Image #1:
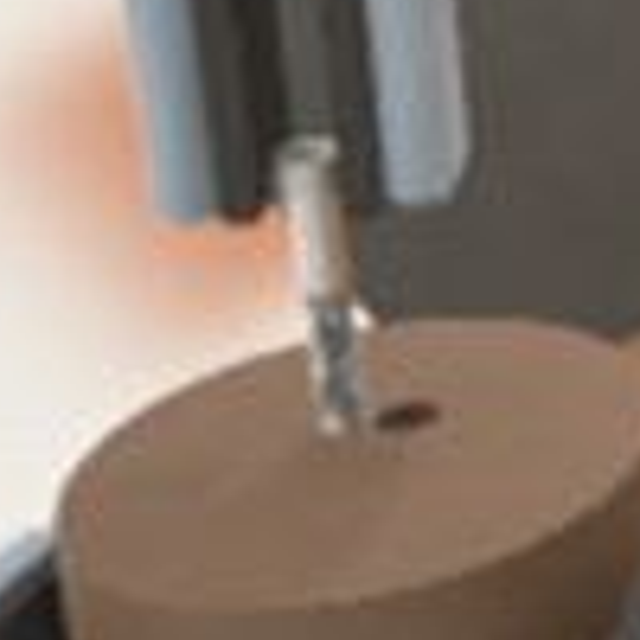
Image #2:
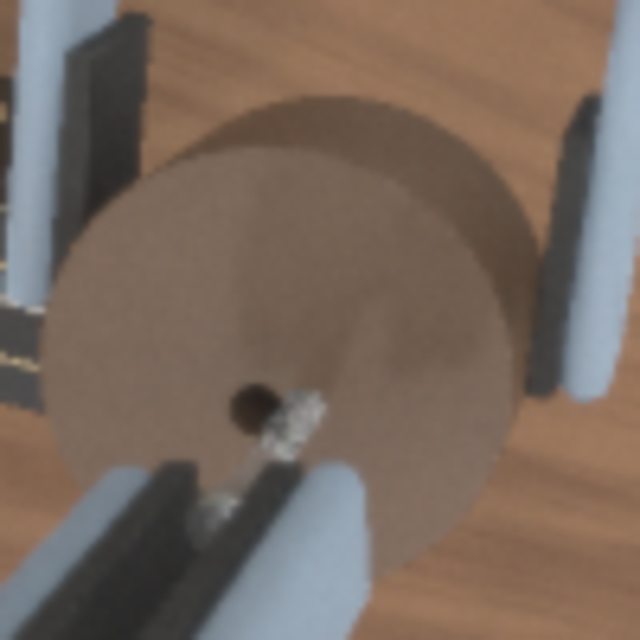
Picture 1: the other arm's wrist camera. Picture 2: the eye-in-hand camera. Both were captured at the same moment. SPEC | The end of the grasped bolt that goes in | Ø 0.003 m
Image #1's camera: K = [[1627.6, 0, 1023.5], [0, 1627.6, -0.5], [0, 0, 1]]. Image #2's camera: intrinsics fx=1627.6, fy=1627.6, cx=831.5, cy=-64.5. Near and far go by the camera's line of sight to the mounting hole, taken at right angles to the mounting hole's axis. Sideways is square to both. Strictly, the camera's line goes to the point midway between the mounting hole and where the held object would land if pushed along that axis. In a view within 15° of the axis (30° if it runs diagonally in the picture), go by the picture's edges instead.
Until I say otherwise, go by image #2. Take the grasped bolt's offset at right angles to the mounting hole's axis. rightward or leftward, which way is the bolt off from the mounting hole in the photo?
rightward

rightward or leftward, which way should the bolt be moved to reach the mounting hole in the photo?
leftward

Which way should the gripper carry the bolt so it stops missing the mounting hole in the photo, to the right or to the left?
It should carry it to the left.
